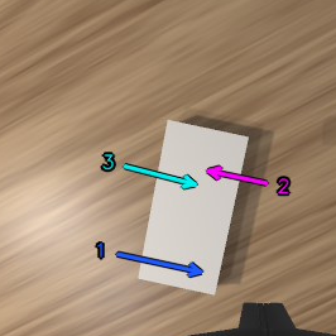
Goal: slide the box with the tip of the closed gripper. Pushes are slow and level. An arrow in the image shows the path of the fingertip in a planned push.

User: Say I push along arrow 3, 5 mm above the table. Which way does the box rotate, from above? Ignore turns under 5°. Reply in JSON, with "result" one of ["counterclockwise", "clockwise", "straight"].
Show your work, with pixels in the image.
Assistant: The push goes from [125, 166] to [194, 184].
In the image, it goes mostly right.
The center of mass is at [193, 208].
The push's line passes above the center of mass.
Pushing right, above the center of mass, turns it clockwise.
Answer: {"result": "clockwise"}
